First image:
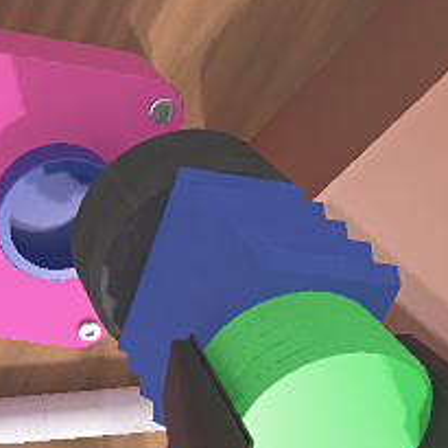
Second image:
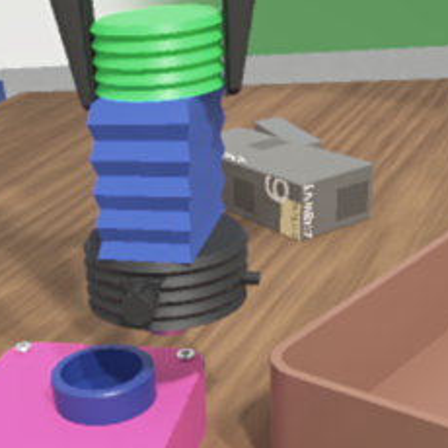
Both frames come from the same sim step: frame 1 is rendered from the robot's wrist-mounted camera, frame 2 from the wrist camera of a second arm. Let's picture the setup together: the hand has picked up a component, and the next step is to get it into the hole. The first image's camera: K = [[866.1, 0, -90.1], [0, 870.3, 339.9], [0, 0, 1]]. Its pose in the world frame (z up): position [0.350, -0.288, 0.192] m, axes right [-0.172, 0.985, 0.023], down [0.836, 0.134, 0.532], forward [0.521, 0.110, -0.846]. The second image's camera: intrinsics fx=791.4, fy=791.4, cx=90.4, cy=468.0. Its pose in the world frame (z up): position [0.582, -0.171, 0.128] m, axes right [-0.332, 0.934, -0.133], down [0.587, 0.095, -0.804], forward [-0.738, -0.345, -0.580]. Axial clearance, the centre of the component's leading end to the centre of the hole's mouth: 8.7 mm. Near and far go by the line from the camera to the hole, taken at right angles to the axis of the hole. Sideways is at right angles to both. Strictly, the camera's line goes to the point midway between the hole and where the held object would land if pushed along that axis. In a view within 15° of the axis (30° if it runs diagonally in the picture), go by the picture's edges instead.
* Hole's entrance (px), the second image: (101,368)
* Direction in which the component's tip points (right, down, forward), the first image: [-0.07, -0.53, 0.84]

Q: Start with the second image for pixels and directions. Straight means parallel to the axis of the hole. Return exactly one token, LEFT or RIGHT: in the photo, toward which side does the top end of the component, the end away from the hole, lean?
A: RIGHT

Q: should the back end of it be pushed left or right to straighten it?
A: left
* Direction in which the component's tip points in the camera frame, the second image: [0.09, 0.80, 0.59]
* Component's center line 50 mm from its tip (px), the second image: (160,111)

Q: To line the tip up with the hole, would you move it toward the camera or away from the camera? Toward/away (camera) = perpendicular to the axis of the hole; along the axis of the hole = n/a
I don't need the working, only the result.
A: Toward
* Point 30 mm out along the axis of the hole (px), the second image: (85,255)
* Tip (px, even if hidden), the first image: (161,213)

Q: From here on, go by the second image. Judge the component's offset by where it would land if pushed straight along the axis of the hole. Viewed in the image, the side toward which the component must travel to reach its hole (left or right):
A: Left

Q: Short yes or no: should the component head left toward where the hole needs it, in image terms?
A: Yes
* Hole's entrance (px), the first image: (62,222)
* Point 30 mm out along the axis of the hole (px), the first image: (91,294)
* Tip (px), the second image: (167,324)
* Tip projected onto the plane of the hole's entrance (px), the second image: (170,355)
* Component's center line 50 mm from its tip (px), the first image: (270,357)
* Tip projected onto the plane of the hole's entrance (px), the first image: (150,196)

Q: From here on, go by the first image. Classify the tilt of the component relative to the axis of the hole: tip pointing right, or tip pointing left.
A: Left

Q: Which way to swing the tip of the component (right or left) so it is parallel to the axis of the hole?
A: Right
